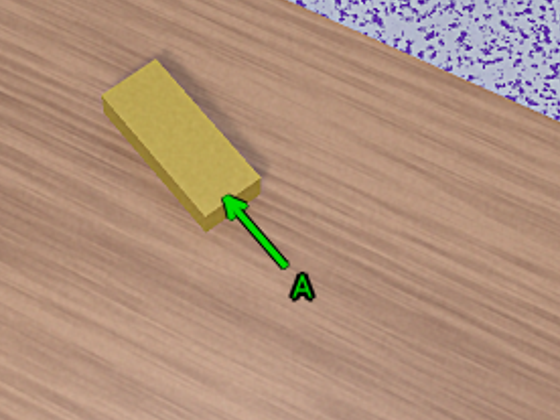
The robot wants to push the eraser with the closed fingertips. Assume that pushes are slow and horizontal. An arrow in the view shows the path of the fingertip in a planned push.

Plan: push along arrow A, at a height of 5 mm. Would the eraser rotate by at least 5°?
No.
